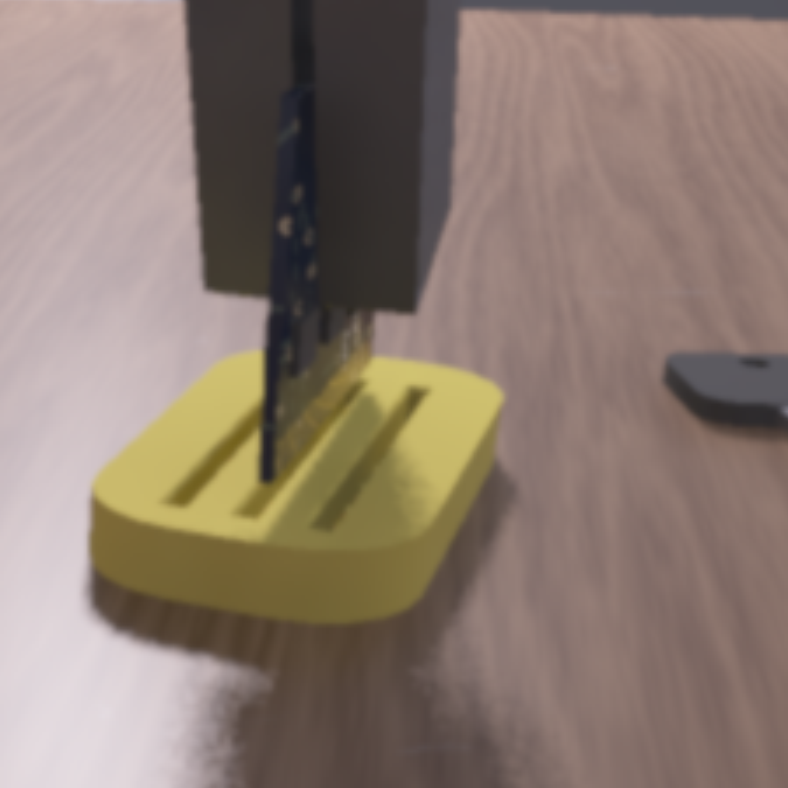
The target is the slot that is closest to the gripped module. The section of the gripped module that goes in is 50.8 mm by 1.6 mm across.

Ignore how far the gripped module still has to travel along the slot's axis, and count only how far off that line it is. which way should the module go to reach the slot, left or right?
left

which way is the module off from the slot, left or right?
right

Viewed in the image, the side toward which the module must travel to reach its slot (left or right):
Left

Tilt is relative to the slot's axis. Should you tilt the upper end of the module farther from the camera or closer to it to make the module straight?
closer

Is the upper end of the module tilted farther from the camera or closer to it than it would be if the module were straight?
farther

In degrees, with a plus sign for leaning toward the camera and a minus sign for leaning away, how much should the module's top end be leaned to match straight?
+2°
